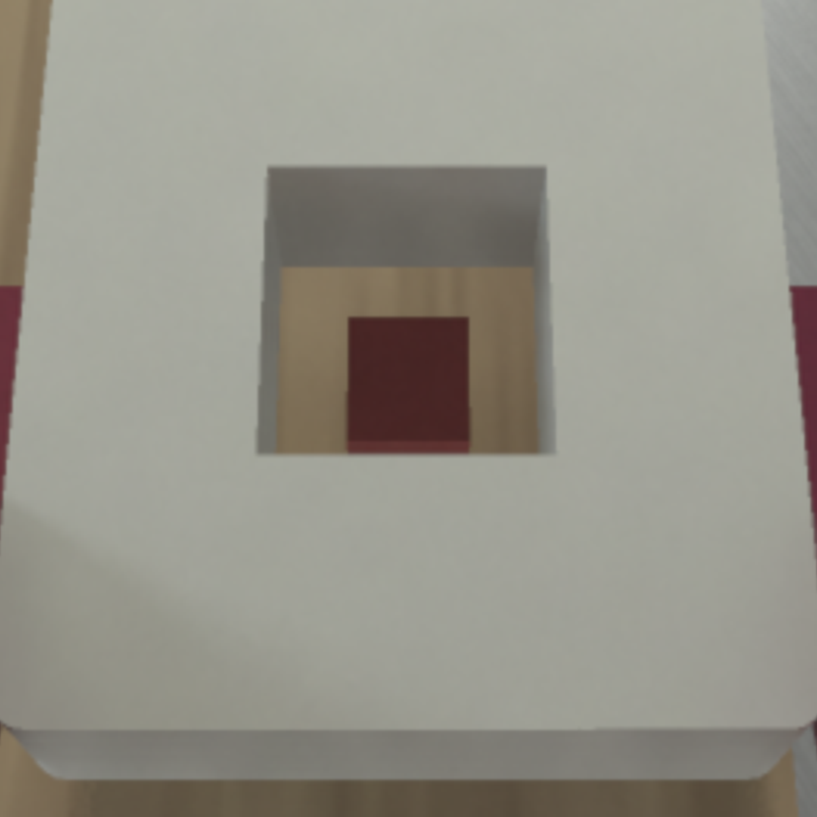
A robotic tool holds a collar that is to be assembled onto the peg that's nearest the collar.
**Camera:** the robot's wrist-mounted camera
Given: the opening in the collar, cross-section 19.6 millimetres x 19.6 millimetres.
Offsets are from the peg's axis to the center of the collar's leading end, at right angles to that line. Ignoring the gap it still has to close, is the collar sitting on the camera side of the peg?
Yes
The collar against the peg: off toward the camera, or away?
toward the camera
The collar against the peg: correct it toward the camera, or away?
away
